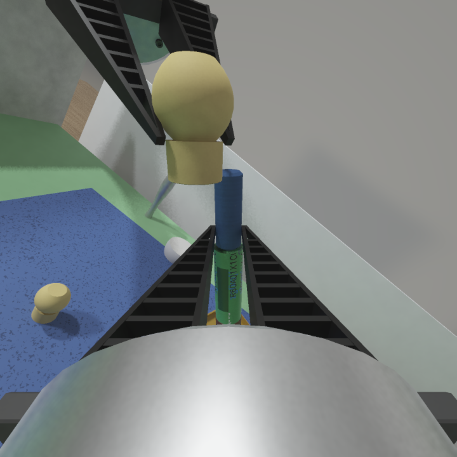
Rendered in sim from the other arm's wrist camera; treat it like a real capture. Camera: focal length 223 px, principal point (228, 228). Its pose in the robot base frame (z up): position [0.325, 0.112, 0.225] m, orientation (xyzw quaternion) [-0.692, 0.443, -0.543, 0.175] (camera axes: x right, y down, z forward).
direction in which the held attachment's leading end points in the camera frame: [-0.04, 0.92, 0.39]
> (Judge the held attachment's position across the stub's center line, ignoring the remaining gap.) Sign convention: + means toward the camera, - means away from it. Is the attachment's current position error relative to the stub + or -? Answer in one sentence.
The error is +.
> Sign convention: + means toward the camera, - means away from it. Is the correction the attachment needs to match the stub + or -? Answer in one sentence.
The correction is -.
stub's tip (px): (228, 170)
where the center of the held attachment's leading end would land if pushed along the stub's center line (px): (195, 183)
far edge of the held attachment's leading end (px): (197, 174)
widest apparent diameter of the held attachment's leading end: 54 px
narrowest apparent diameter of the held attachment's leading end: 10 px
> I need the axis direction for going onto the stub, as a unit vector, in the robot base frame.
[-0.01, -0.60, -0.80]
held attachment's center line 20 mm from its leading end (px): (194, 131)
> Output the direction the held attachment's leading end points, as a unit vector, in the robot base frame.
[-0.04, -0.57, -0.82]
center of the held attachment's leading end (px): (195, 179)
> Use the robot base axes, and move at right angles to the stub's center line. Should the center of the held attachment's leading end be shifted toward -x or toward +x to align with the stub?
+x
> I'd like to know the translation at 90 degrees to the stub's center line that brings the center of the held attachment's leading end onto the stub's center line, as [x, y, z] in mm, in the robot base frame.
[31.7, -11.6, 8.3]
